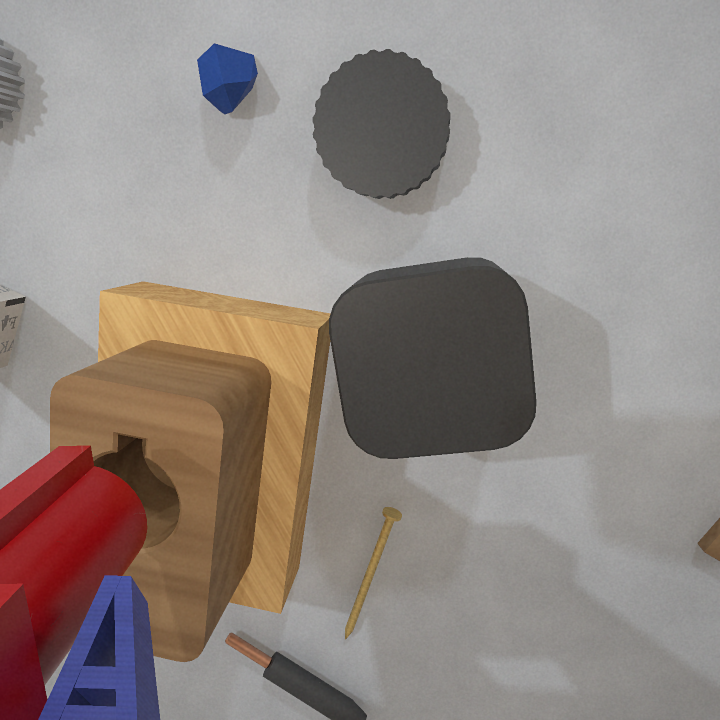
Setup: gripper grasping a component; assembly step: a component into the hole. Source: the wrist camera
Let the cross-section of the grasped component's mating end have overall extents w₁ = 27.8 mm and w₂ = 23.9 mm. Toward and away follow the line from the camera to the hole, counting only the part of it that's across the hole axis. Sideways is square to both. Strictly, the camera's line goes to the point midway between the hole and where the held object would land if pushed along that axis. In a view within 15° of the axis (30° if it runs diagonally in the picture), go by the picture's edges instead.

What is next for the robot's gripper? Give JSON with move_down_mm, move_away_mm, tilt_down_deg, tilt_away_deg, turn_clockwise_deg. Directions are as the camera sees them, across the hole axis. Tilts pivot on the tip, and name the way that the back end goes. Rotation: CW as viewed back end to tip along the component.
{"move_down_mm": 3.0, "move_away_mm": 3.7, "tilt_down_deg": -4, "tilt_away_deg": 3, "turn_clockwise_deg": 10}
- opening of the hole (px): [127, 503]
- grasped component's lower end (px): [87, 519]
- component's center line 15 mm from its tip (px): [44, 565]
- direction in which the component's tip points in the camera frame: [0.04, -0.26, 0.97]
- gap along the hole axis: 16 mm
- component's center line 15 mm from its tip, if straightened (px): [36, 564]
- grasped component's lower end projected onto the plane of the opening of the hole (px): [128, 484]
